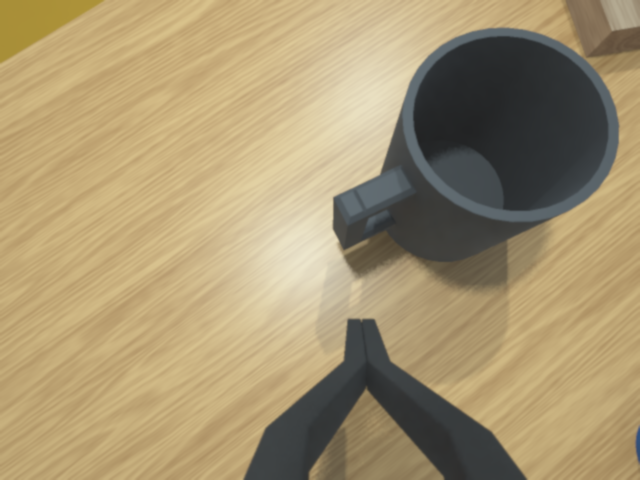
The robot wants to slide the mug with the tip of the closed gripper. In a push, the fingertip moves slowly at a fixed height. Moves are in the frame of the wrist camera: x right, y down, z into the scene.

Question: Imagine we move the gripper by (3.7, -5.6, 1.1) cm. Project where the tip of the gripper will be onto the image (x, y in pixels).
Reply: (457, 176)

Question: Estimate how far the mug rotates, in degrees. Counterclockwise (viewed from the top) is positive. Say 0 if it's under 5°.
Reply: 0
